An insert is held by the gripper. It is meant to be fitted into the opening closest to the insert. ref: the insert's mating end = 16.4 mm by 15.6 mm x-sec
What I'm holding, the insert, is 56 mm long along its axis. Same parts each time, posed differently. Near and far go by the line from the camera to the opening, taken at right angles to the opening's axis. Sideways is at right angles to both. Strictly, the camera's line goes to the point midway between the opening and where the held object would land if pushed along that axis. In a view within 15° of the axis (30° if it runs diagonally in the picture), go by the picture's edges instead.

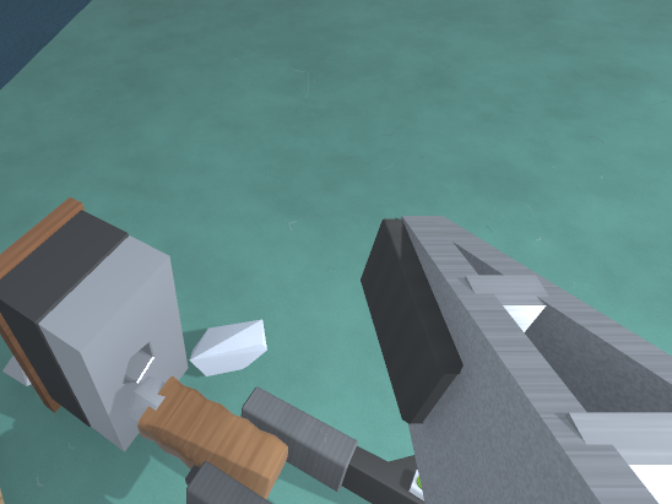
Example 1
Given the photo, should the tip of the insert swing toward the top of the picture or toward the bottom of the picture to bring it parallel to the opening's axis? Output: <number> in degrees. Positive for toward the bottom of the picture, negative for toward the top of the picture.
-1.9
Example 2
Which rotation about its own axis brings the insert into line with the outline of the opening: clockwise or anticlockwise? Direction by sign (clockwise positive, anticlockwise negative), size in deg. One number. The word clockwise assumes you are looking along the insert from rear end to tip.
0.7

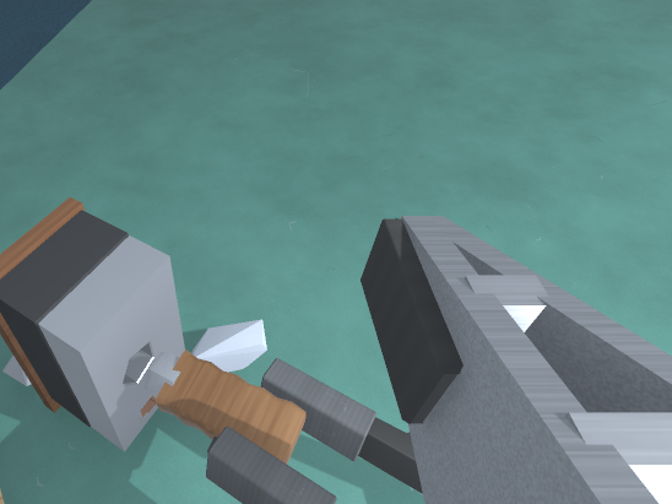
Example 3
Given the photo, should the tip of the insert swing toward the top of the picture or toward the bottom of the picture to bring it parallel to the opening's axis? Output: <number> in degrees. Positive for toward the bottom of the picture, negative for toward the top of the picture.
-4.3
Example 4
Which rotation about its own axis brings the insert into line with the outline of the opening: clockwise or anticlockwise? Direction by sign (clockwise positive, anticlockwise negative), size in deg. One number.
7.8
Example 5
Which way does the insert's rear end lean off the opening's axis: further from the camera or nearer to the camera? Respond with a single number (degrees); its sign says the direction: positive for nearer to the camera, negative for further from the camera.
-1.4

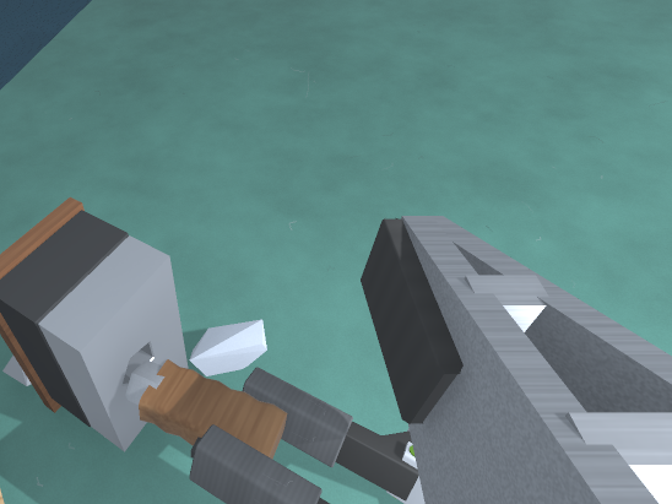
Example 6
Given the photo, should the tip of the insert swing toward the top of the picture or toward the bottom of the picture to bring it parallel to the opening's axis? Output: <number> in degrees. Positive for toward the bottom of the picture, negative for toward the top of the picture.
-8.0
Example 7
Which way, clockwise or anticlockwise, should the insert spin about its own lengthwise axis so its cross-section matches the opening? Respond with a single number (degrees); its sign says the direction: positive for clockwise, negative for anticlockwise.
-10.4
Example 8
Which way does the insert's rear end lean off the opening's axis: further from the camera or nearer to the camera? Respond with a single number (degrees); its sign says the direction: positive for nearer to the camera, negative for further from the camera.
-2.5

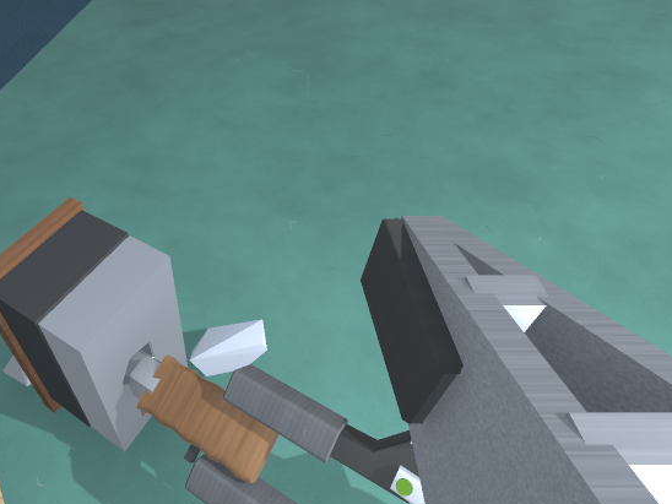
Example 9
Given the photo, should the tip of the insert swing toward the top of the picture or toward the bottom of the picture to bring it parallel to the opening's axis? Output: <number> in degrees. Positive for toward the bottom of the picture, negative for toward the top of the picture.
0.0
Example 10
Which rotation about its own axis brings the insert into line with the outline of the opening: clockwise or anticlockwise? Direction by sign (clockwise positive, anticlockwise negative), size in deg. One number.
23.5
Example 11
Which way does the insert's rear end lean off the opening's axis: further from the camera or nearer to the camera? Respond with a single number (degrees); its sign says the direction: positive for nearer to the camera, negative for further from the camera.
-0.4

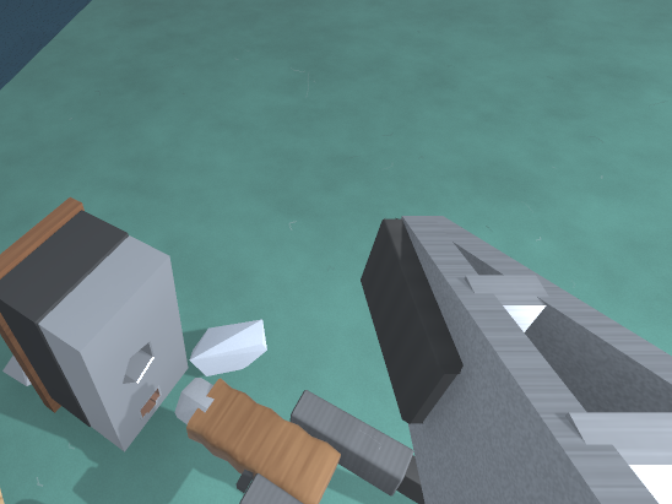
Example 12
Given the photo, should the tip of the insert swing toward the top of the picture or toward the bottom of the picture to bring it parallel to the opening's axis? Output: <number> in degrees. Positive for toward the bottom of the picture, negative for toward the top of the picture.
0.0
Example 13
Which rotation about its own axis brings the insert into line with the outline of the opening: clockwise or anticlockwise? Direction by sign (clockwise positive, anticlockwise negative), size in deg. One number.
0.0
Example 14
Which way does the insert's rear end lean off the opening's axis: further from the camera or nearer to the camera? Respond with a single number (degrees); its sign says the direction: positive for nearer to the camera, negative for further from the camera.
0.0
